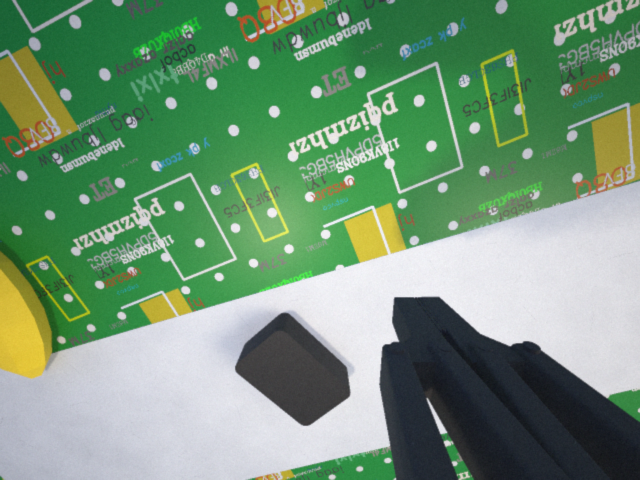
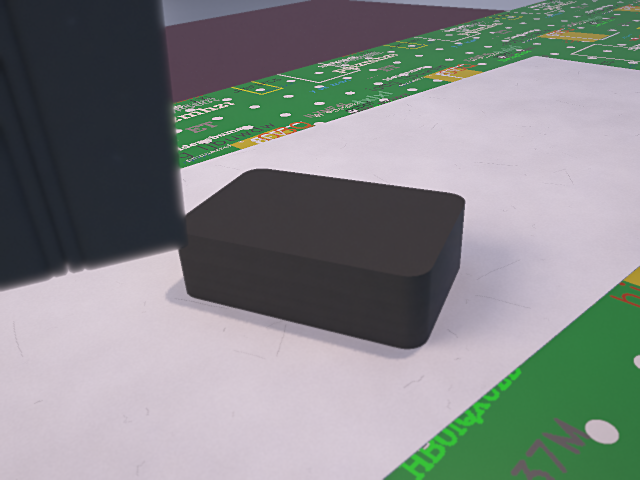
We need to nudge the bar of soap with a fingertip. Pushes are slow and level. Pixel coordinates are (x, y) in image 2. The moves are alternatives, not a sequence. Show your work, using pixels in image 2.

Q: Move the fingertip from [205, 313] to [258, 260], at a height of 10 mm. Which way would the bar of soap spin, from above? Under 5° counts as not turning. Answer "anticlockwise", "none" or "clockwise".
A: Center of mass: [323, 244]
Looking along the push, its line passes 18 mm left of the center of mass.
Pushing on the left turns it clockwise.
Answer: clockwise

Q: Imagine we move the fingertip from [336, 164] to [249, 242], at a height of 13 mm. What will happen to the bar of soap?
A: Center of mass: [323, 244]
Looking along the push, its line passes 24 mm right of the center of mass.
Pushing on the right turns it counterclockwise.
Answer: It slides, and turns counterclockwise by about 40° (seen from above).

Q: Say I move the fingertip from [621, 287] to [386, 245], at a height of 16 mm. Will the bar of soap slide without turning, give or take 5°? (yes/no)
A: Center of mass: [323, 244]
Looking along the push, its line passes 1 mm right of the center of mass.
That leaves almost no lever to turn it.
Answer: yes

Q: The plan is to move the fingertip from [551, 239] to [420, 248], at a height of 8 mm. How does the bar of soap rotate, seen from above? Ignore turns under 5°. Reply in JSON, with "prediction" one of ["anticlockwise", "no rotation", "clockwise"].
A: Center of mass: [323, 244]
The line of the push goes through the center of mass.
That leaves almost no lever to turn it.
Answer: {"prediction": "no rotation"}

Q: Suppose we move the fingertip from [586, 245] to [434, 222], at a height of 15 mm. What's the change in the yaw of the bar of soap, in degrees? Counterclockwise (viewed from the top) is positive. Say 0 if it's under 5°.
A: Center of mass: [323, 244]
Looking along the push, its line passes 24 mm right of the center of mass.
Pushing on the right turns it counterclockwise.
Answer: 11
